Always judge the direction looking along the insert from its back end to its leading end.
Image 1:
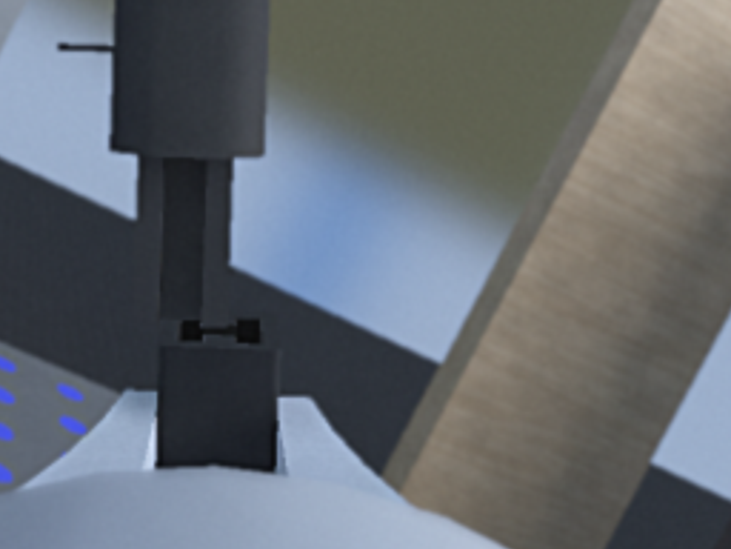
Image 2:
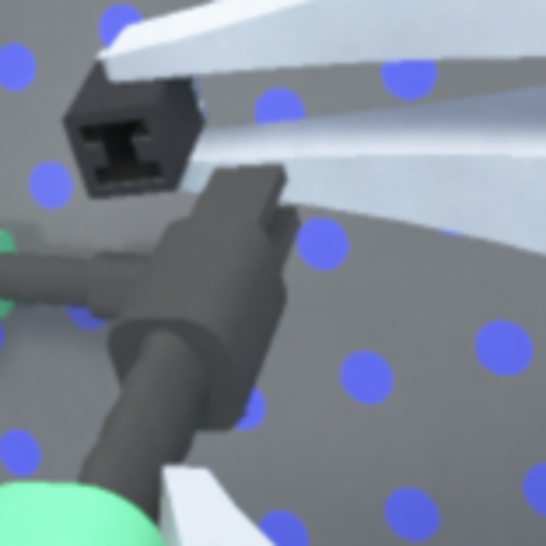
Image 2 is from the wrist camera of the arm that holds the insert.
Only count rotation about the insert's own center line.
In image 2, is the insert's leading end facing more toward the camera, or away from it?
away
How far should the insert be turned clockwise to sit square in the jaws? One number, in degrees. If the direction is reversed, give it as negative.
+20.6
